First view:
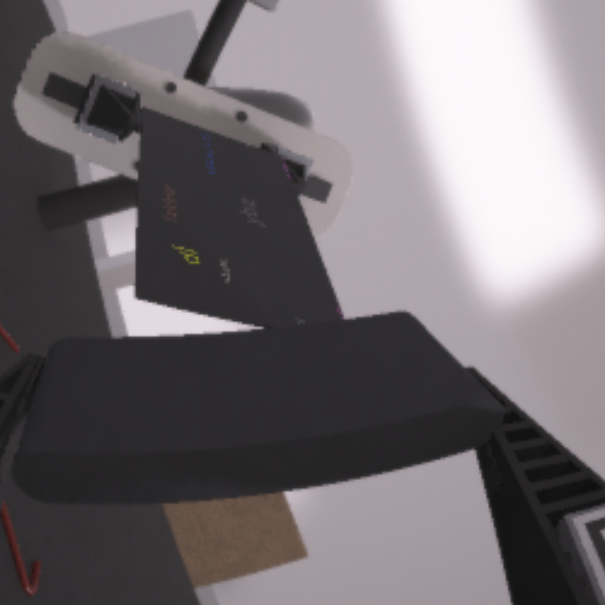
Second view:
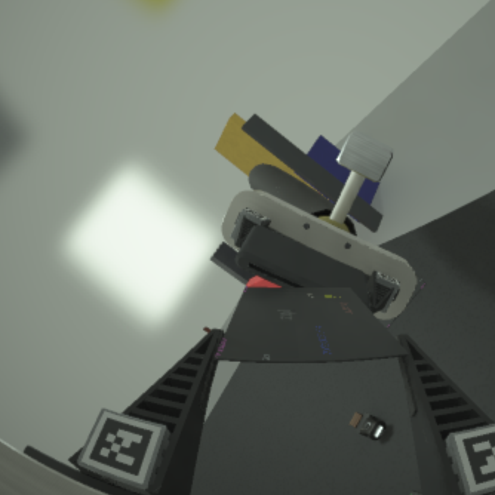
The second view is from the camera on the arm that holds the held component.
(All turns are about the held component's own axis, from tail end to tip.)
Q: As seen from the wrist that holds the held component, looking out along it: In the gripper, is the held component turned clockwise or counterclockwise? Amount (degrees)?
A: Counterclockwise, 0.5°
